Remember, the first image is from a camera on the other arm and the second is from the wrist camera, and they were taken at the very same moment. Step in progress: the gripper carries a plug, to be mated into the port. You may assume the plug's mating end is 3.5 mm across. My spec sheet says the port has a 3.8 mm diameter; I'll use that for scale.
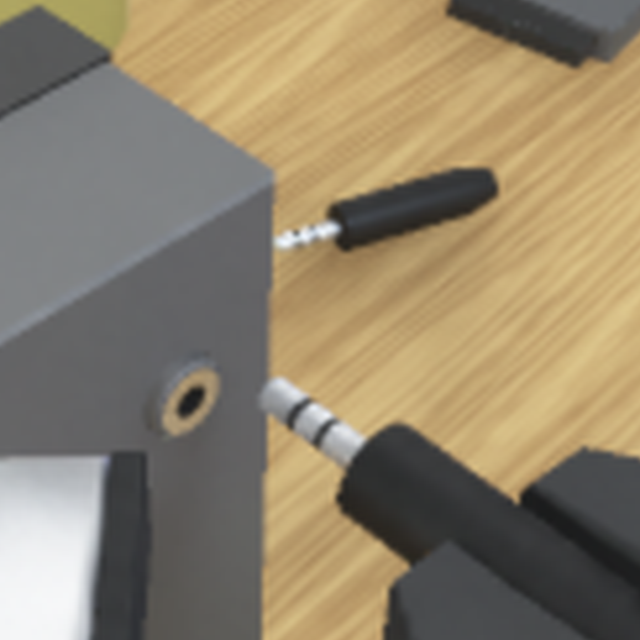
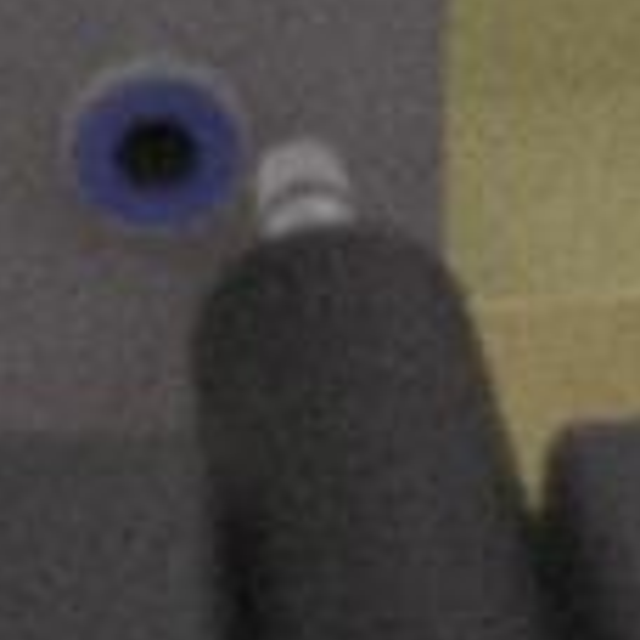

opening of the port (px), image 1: (190, 401)
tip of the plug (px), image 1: (268, 390)
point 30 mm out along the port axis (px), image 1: (422, 573)
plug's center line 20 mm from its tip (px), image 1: (423, 504)
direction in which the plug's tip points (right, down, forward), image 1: [-0.71, -0.54, 0.44]
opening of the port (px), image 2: (156, 155)
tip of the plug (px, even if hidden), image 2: (299, 174)
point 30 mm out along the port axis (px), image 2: (176, 549)
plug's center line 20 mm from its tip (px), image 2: (349, 436)
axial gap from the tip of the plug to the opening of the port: 4.5 mm
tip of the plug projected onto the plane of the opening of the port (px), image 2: (290, 129)
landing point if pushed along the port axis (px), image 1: (235, 366)

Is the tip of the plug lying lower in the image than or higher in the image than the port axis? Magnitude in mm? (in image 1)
5.1 mm higher

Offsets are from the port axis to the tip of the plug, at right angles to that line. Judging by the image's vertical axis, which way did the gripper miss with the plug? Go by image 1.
Up

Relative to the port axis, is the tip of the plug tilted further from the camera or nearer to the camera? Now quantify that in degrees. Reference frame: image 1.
1 deg nearer

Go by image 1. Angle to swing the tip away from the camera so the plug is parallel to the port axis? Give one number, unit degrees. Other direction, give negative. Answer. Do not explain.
1

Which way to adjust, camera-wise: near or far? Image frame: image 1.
Near.

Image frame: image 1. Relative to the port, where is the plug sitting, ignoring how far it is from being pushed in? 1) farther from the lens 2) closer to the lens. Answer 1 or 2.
1
